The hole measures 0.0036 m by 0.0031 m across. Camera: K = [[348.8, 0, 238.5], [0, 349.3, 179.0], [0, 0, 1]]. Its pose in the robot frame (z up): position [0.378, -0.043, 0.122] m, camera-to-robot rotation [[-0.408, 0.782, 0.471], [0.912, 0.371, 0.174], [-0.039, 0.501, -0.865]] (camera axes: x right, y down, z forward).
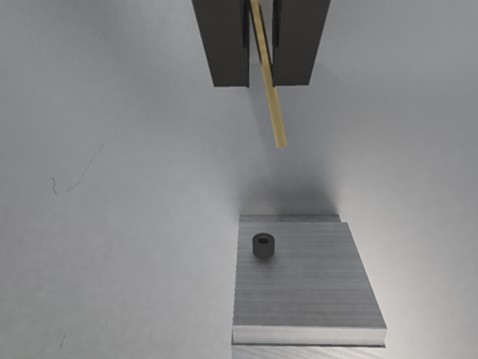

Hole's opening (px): [263, 239]
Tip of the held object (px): [281, 146]
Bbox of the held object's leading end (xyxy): [276, 144, 286, 147]
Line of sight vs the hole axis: 50 degrees
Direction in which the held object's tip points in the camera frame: [0.22, 0.92, 0.32]
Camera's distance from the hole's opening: 11.9 cm
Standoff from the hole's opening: 31.0 mm
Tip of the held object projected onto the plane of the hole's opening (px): [279, 227]
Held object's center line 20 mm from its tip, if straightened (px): [284, 80]

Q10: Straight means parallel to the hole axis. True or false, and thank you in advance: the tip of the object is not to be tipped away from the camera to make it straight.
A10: False

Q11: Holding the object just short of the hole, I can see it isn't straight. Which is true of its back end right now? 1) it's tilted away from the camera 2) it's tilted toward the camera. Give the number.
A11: 1

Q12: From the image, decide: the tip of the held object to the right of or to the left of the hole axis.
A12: Right

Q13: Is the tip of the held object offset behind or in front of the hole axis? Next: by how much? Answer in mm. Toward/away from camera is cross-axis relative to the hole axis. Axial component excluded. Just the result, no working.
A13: 7.2 mm behind

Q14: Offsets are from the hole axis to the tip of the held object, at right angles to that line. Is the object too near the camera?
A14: No

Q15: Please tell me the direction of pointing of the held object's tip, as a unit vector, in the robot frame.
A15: [0.78, 0.60, 0.18]

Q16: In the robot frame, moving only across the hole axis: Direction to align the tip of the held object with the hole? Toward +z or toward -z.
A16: +z

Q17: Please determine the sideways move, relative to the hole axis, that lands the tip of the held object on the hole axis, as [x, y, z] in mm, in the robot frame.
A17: [2.5, -5.1, 6.9]

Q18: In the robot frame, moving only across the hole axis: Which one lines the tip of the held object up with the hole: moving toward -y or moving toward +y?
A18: -y

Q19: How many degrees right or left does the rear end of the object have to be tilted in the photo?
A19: 12° right.

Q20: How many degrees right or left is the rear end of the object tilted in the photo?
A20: 12° left.

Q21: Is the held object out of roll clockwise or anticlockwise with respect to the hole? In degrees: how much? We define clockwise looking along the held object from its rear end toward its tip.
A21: Can't tell exactly from this view: probably between 15 degrees clockwise and 22 degrees anticlockwise. I'd look again from closer, or from another side.
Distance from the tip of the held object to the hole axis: 8.9 mm
